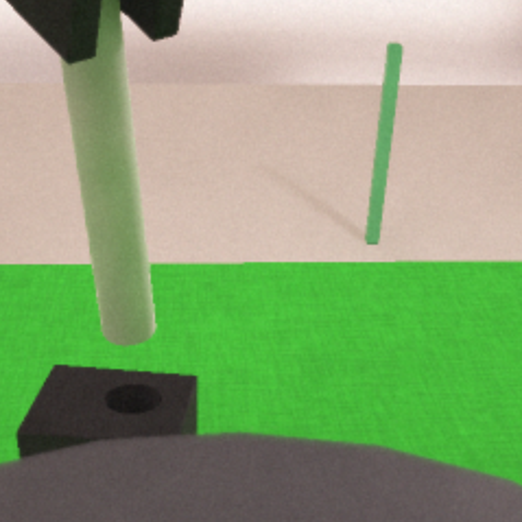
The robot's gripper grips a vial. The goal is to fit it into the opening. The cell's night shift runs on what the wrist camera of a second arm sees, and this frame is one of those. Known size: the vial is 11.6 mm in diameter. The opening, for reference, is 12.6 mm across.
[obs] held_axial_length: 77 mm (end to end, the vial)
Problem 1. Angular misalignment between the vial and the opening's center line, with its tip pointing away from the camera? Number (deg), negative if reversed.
+2

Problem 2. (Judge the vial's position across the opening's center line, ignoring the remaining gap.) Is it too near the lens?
No

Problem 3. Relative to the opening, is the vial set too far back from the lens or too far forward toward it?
Too far back from the lens, 5.8 mm.

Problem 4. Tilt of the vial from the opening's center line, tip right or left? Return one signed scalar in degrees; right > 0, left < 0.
+4

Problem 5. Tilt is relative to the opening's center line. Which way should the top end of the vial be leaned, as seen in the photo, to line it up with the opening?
Right
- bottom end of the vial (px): (129, 333)
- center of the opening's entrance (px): (132, 398)
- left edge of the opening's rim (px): (103, 399)
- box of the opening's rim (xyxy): [104, 384, 161, 414]
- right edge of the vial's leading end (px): (153, 330)
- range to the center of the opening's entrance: 20.3 cm
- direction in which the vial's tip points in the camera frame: [0.05, 0.78, 0.63]
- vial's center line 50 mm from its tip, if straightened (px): (118, 88)
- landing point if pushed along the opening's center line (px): (132, 385)
